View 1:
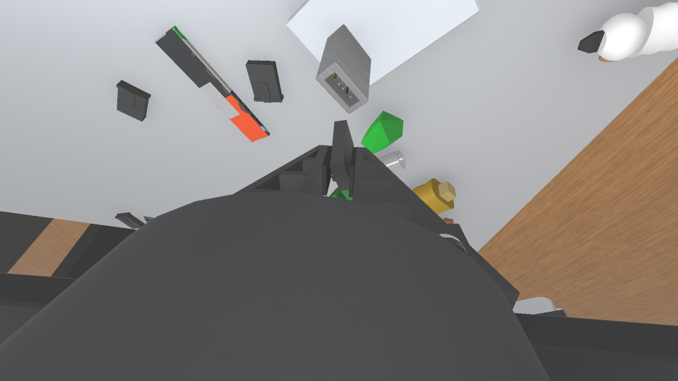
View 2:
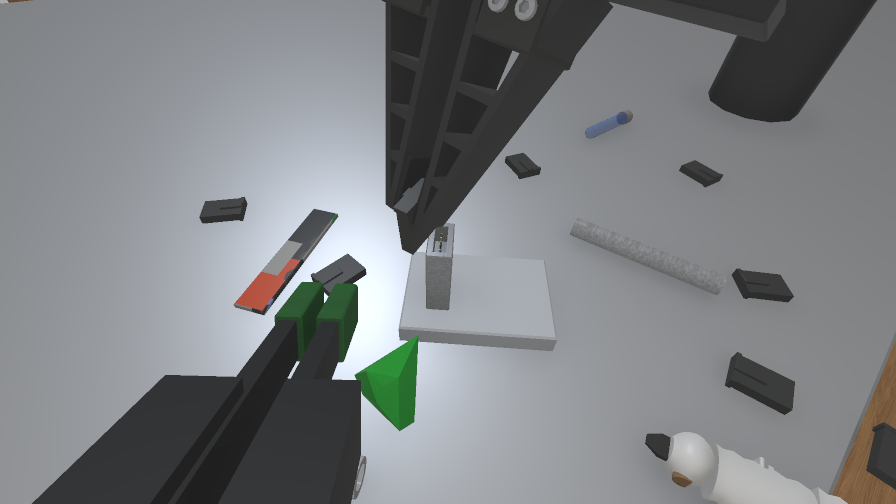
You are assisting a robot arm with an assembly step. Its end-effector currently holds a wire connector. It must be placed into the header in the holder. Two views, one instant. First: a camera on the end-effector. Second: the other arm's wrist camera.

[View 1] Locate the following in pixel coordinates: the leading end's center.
(344, 133)
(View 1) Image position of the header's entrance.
(342, 90)
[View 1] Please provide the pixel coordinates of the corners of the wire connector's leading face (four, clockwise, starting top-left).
(334, 120), (346, 119), (354, 145), (343, 146)
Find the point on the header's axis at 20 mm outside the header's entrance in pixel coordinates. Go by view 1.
(337, 121)
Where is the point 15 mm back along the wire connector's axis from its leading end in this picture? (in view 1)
(342, 161)
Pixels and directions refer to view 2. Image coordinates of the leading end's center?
(419, 239)
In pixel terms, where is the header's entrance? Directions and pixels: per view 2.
(440, 238)
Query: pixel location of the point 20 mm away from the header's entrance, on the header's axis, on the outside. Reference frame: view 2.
(441, 201)
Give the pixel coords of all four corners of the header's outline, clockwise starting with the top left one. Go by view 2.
(435, 225), (448, 226), (446, 252), (432, 251)
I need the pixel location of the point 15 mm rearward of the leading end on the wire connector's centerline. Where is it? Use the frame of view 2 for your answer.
(416, 211)
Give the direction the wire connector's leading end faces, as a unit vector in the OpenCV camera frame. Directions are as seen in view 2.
[0.01, 0.62, 0.78]
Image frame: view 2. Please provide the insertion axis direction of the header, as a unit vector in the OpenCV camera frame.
[-0.04, 0.70, 0.71]
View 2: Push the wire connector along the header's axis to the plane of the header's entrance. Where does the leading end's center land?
(419, 257)
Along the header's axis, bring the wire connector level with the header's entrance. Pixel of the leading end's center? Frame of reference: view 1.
(346, 118)
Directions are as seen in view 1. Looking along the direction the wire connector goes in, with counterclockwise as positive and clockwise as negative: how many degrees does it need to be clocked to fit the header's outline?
28°
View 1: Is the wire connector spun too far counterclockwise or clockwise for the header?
Clockwise
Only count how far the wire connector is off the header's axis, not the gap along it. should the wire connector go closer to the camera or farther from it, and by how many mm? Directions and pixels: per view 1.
closer to the camera, 13.6 mm
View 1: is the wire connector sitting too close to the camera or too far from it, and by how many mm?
too far from the camera, 13.6 mm
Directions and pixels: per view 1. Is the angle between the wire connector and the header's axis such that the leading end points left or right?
Left
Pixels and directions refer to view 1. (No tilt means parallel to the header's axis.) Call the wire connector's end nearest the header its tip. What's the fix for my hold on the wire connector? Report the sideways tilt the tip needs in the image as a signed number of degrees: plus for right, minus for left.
3°
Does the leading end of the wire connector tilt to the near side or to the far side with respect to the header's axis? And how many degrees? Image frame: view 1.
Near side, 6°
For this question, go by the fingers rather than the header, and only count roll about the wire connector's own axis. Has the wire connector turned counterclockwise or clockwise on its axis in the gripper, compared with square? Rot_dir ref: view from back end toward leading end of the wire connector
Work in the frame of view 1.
Counterclockwise
